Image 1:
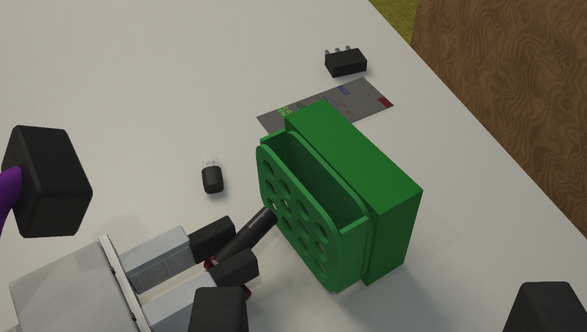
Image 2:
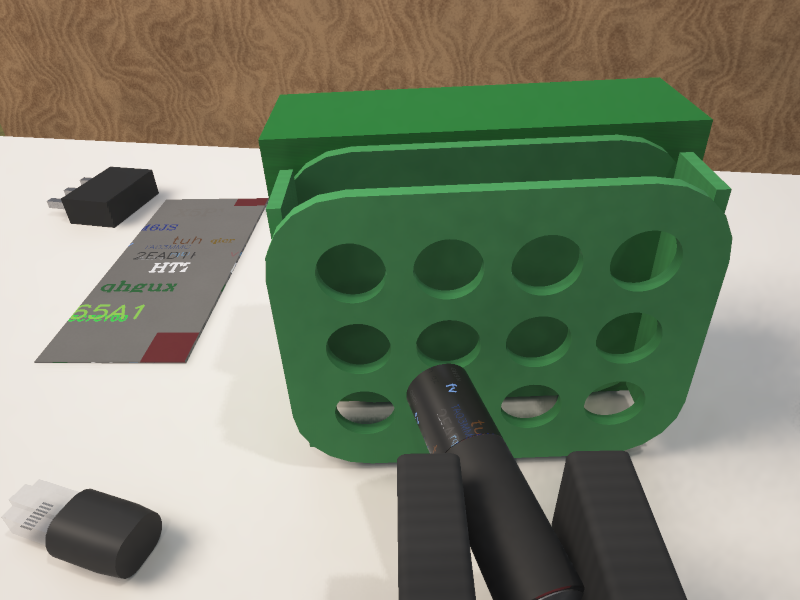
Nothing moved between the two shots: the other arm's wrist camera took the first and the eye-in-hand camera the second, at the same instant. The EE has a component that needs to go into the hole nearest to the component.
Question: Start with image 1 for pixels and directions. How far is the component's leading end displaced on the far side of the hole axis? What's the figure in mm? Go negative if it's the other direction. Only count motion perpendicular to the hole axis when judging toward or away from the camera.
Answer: 3.9
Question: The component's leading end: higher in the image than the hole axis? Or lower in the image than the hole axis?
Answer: Higher
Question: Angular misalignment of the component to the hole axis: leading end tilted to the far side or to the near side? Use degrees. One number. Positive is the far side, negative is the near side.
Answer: 5.3
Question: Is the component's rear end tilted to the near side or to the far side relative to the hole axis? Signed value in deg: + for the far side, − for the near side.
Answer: -5.3
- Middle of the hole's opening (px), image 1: (285,208)
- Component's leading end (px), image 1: (270,214)
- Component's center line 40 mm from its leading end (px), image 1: (229,255)
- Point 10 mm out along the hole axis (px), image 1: (273,214)
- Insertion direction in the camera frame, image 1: [0.84, -0.41, 0.35]
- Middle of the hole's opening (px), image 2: (448,346)
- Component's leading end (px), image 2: (436,386)
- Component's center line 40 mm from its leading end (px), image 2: (519,555)
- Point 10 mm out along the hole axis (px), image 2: (451,375)
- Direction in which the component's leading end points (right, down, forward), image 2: [-0.31, -0.61, 0.73]
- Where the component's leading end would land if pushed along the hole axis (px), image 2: (434,355)
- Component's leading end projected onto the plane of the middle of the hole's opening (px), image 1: (283,207)
